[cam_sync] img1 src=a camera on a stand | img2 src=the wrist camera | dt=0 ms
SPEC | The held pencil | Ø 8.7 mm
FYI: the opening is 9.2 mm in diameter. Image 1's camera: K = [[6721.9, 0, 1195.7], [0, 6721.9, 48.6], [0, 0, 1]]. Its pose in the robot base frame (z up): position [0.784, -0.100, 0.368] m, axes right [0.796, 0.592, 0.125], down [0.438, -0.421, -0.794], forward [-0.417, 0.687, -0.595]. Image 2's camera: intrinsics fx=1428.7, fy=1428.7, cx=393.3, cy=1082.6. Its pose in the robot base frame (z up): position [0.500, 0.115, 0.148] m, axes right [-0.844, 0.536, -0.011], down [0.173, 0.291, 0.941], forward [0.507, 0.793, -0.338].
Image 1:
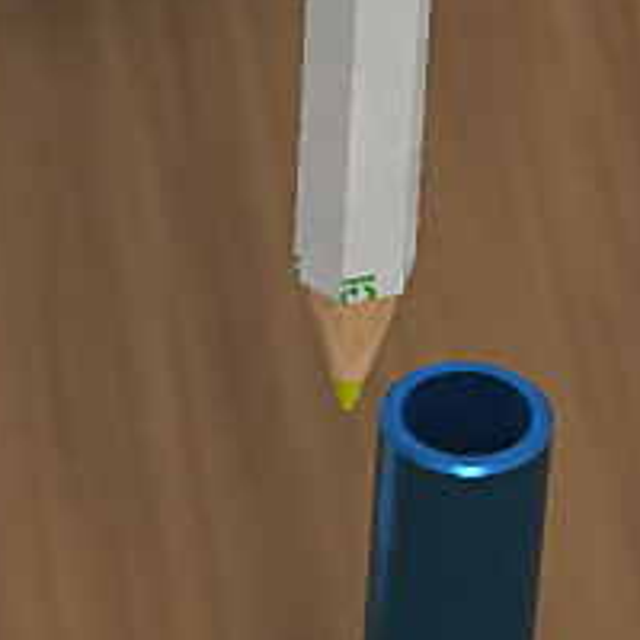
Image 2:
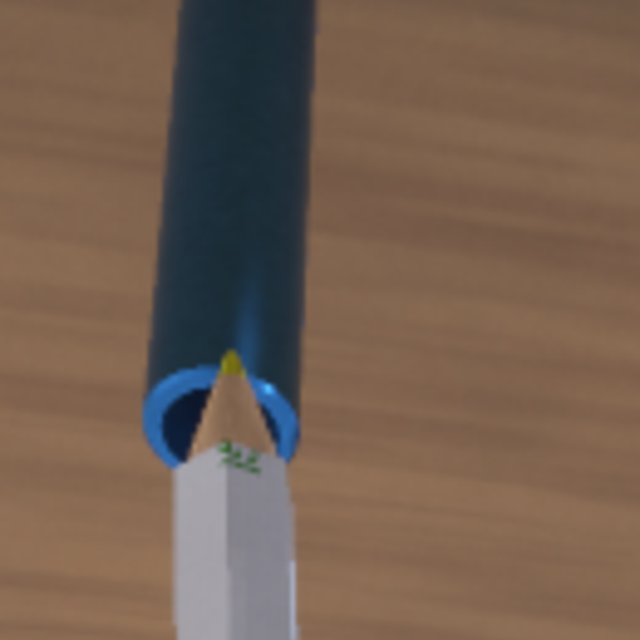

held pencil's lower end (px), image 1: (346, 406)
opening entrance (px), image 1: (466, 413)
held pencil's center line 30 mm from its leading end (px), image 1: (366, 45)
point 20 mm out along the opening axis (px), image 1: (484, 188)
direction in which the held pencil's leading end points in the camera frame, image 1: [-0.11, 0.83, 0.54]
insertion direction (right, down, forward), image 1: [-0.13, 0.79, 0.59]
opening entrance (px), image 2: (220, 434)
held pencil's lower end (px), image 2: (231, 355)
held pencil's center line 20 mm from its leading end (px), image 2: (236, 585)
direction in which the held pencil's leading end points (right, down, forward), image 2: [-0.05, -0.94, 0.33]
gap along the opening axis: 1 mm
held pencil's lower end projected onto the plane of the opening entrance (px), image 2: (232, 348)
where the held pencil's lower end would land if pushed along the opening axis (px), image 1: (346, 413)
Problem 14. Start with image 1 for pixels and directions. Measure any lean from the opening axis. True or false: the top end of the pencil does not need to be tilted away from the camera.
True
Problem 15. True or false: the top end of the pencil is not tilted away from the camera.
False
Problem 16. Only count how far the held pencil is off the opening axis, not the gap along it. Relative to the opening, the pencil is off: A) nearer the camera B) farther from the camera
A
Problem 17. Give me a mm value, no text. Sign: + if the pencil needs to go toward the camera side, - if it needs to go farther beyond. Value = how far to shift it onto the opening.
-1
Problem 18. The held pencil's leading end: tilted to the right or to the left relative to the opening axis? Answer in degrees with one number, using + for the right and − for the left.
+1
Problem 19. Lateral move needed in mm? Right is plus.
8 mm
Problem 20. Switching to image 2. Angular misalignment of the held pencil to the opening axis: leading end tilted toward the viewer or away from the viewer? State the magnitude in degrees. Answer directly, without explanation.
0 degrees
